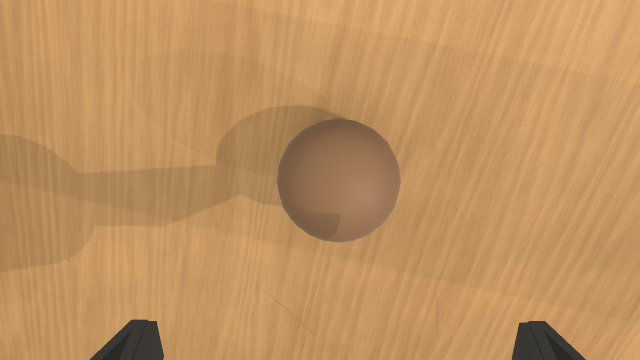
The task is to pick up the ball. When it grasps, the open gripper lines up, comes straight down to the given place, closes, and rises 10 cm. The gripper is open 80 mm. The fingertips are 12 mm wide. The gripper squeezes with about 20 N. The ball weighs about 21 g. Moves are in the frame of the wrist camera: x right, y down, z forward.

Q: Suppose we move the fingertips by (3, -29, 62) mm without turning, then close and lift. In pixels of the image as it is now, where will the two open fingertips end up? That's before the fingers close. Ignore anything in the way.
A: (221, 201) and (463, 201)

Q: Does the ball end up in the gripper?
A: Yes

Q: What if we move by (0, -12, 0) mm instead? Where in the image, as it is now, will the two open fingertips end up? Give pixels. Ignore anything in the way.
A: (161, 286) and (514, 286)

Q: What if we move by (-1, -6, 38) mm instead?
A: (191, 281) and (467, 282)

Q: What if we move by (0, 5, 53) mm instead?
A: (206, 310) and (459, 311)

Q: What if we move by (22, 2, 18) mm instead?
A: (263, 329) and (576, 330)

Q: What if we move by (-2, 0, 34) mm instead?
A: (186, 306) and (469, 307)
